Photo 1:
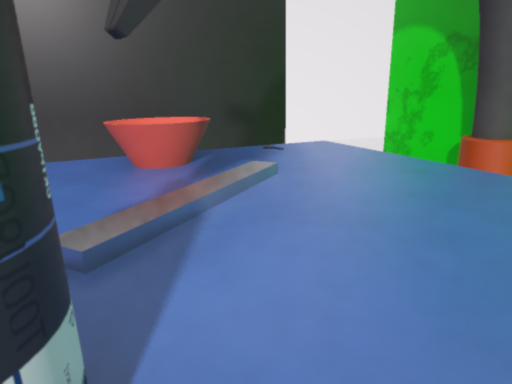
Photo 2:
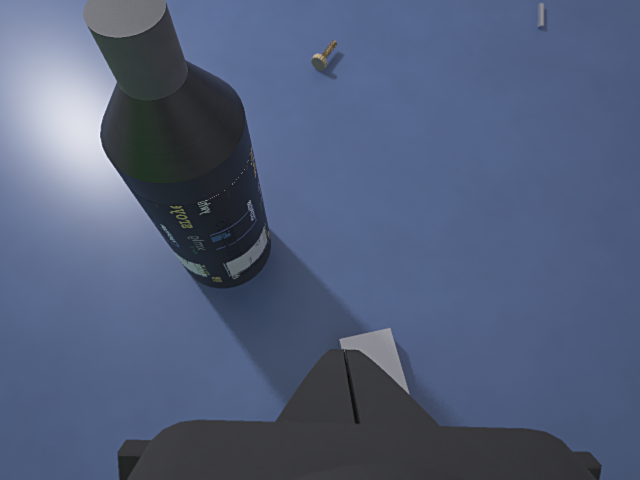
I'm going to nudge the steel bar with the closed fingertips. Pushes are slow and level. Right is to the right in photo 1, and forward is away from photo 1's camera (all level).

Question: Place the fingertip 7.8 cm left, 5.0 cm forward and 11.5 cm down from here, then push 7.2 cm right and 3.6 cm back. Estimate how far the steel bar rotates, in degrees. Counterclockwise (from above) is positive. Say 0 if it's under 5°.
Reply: 16
